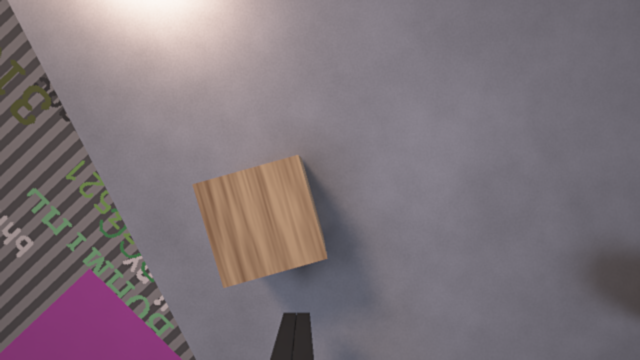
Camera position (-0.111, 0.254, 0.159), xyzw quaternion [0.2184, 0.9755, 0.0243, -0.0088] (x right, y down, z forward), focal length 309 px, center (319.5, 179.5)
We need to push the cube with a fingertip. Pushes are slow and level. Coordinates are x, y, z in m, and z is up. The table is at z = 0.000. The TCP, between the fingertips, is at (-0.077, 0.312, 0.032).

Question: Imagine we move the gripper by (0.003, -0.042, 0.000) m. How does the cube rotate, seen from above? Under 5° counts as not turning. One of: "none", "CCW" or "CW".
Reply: CW

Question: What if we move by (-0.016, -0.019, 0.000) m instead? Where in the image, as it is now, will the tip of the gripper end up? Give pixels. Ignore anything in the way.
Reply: (310, 266)

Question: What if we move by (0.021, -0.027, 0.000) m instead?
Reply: (222, 288)
